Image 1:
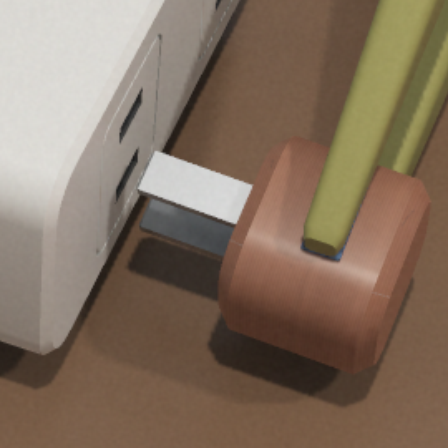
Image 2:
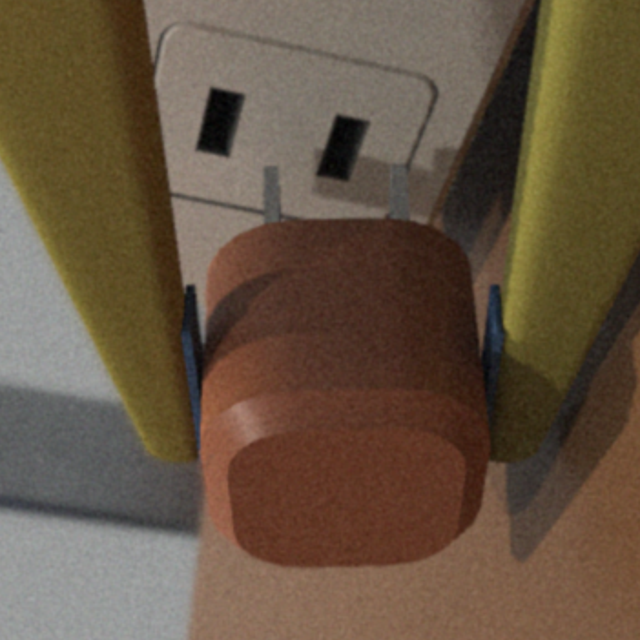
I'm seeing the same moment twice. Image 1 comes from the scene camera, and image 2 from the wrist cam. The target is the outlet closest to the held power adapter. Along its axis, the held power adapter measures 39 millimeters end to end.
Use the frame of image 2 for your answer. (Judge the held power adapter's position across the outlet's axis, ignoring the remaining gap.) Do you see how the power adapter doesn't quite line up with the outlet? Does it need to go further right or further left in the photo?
It needs to go further left.
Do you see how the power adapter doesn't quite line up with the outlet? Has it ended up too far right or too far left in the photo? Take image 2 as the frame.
It's ended up too far right.
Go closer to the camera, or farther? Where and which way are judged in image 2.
Closer.
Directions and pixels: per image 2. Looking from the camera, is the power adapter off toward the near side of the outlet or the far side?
Far side
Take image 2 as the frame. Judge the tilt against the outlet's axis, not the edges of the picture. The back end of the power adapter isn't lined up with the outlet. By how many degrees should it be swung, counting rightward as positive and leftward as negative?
-2°
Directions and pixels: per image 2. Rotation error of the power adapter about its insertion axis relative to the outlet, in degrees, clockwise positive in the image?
-15
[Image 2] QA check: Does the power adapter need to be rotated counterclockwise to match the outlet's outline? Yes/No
No
